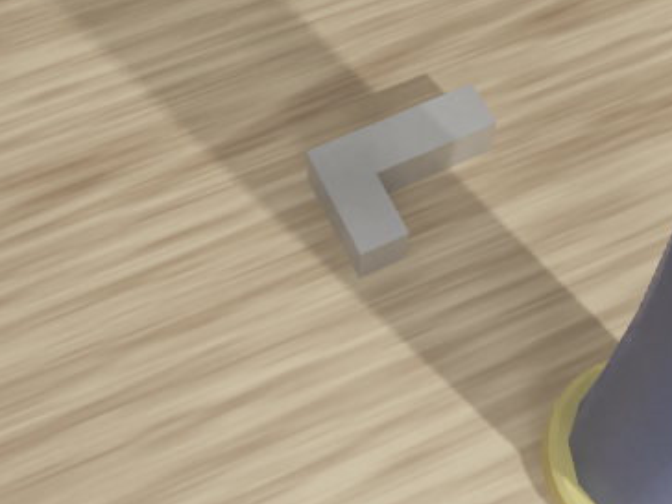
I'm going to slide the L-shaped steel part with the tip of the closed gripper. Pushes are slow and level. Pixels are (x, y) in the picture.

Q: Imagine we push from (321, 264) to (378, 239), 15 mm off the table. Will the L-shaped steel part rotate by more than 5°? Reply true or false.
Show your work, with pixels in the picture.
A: In the picture, it goes mostly right.
The center of mass is at (391, 171).
The push's line passes below the center of mass.
Pushing right, below the center of mass, turns it counterclockwise.
Answer: true
